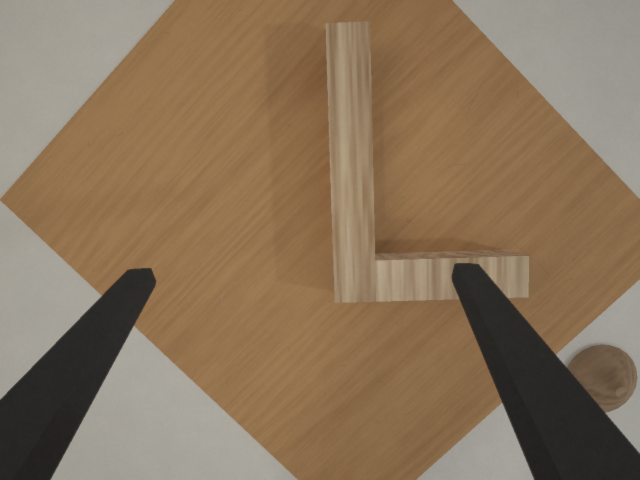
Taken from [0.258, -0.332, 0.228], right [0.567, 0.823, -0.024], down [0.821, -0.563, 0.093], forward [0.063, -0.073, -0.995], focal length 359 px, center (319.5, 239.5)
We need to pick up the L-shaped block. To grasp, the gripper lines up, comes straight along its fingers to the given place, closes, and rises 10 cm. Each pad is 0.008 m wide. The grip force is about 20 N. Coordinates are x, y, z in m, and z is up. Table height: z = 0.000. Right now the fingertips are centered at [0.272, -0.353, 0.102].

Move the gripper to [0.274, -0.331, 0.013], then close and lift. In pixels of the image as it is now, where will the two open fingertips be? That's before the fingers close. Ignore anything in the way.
[255, 230] and [433, 226]

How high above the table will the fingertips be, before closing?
0.013 m

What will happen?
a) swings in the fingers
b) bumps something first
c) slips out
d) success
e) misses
d

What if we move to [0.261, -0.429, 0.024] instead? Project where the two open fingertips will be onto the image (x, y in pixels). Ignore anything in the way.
[106, 305] and [286, 303]

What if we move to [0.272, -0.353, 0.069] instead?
[189, 260] and [427, 257]

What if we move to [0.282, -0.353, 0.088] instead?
[184, 288] and [452, 284]

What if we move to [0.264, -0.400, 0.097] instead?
[51, 324] and [331, 321]

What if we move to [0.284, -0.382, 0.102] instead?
[112, 345] and [403, 342]

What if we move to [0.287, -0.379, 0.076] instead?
[157, 323] and [400, 320]

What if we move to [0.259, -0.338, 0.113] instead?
[149, 222] and [482, 216]
